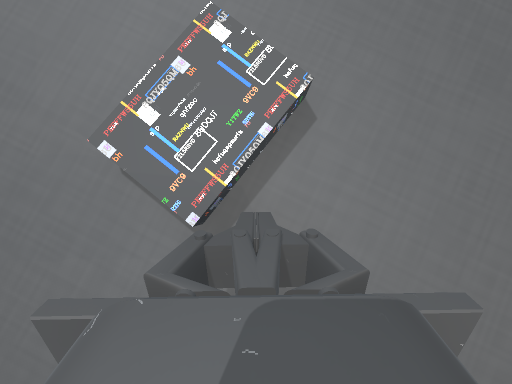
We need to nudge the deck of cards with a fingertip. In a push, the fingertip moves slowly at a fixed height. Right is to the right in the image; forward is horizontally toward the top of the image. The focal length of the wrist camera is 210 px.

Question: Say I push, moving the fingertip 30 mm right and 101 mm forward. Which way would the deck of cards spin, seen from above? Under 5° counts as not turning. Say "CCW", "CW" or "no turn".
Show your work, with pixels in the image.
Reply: The push goes from [256, 230] to [311, 43].
In the image, it goes mostly up.
The center of mass is at [206, 116].
The push's line passes right of the center of mass.
Pushing up, right of the center of mass, turns it counterclockwise.
Answer: CCW

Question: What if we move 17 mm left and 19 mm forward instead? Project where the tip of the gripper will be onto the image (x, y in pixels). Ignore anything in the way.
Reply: [222, 192]

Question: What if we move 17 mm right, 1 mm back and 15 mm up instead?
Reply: [294, 234]
